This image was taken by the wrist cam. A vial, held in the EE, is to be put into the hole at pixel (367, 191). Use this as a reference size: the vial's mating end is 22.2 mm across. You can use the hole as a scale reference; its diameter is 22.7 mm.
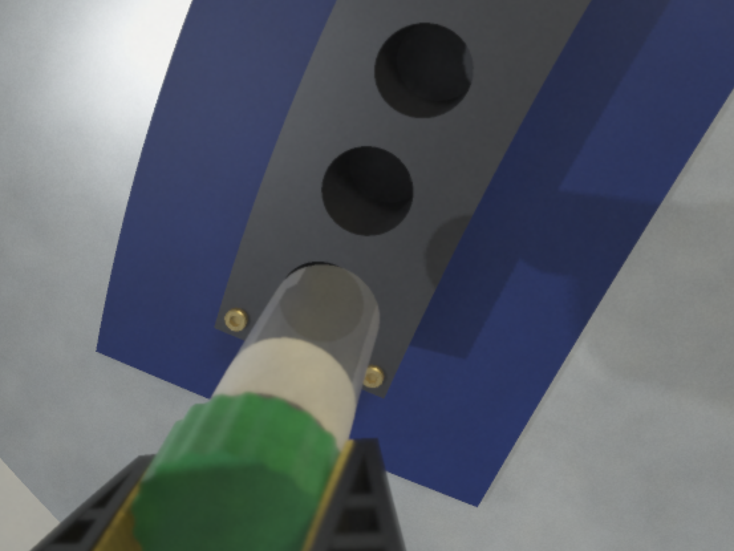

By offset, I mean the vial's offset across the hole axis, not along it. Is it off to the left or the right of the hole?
left
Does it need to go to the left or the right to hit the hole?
right
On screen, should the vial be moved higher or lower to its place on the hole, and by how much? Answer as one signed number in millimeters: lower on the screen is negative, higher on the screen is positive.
+14.3 mm
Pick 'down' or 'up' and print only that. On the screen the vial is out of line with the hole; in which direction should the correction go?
up
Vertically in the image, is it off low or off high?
Low
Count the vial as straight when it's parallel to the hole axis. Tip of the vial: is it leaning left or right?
Left.
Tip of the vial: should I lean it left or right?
Right.
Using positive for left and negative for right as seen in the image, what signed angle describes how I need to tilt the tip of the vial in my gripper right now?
-3.1°
